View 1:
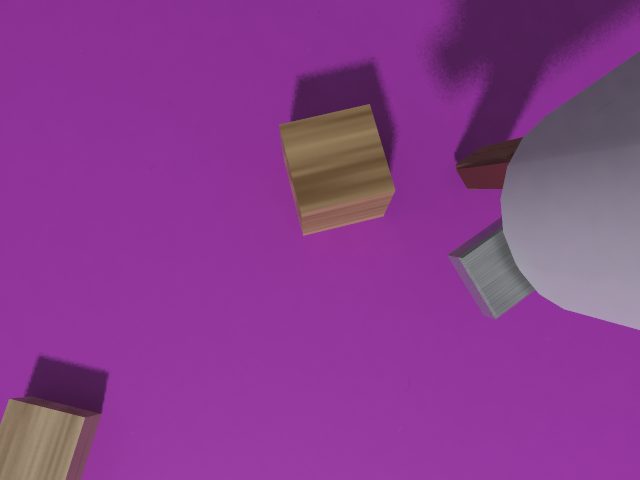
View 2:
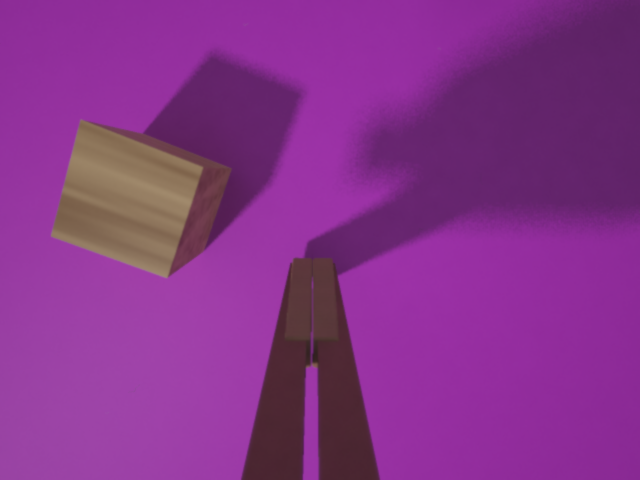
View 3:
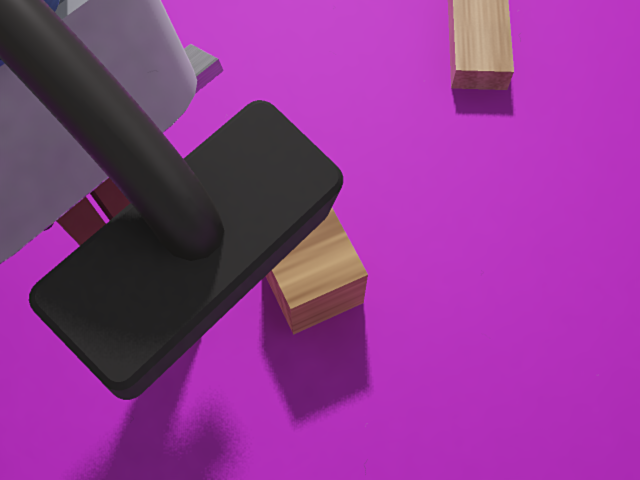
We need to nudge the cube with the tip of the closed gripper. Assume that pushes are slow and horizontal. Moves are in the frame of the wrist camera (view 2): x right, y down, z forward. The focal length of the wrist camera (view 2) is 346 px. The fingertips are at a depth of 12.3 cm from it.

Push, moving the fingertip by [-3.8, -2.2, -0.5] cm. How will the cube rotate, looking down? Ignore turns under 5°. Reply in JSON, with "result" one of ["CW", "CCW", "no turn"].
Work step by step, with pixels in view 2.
The push goes from [312, 270] to [200, 208].
In view 2, it goes mostly left.
The center of mass is at [153, 197]. Projected to the push's height, it's at [169, 195].
The push's line passes through the center of mass.
Pushing left, through the center of mass, slides it with almost no turn.
Answer: {"result": "no turn"}

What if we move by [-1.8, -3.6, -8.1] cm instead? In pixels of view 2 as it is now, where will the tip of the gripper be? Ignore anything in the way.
[147, 34]
